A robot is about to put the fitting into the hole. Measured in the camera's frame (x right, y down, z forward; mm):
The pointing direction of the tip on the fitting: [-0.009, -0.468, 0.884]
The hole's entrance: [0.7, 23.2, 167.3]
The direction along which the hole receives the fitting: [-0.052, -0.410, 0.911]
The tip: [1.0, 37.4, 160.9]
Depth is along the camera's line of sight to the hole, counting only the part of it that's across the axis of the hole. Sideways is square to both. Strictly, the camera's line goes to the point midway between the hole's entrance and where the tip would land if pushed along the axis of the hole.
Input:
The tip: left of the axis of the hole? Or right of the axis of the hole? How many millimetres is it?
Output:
left, 1.2 mm

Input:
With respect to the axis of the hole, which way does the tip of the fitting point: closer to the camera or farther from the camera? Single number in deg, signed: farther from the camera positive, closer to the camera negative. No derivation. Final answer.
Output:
-3

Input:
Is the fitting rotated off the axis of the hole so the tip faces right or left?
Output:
right

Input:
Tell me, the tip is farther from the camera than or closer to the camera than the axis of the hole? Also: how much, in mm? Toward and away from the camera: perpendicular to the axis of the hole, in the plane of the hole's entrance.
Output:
farther, 10.3 mm
